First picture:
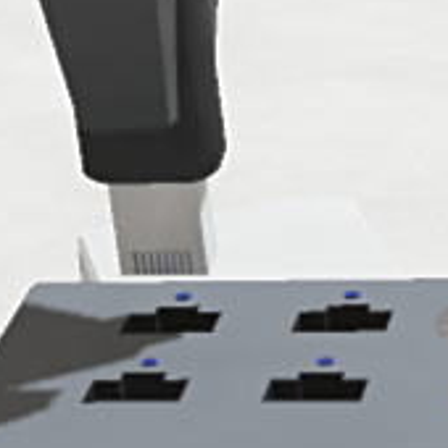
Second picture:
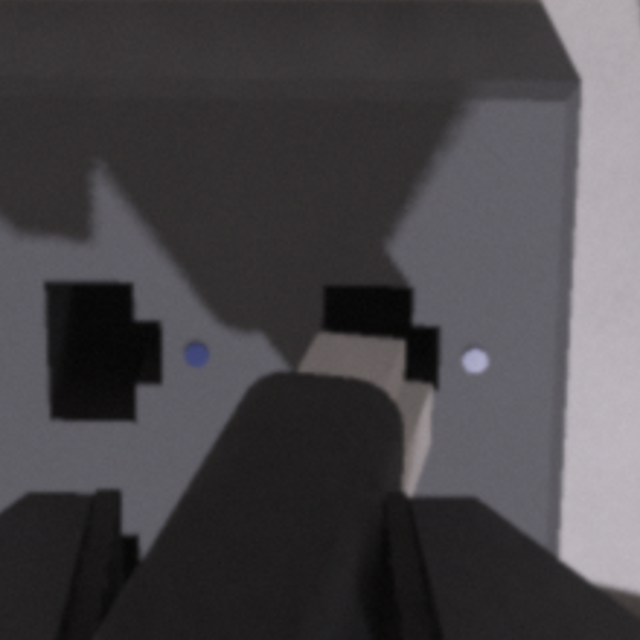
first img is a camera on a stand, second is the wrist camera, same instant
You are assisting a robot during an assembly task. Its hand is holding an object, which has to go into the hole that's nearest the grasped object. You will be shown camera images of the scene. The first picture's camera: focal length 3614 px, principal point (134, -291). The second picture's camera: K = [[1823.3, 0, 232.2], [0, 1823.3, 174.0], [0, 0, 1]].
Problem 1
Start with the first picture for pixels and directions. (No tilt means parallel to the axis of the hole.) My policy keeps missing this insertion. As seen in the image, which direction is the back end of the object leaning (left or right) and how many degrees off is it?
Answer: Left, 2 degrees
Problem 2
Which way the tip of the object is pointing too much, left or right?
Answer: It points too much to the right.
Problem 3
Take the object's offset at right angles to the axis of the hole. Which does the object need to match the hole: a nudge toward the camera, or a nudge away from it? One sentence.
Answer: It needs a nudge away from the camera.
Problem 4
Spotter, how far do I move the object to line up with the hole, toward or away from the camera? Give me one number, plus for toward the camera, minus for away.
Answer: -0.7 mm
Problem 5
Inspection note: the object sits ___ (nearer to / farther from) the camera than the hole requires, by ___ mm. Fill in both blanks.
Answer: Nearer to, 0.7 mm
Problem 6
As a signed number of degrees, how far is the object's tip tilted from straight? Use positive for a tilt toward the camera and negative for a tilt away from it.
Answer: -10°
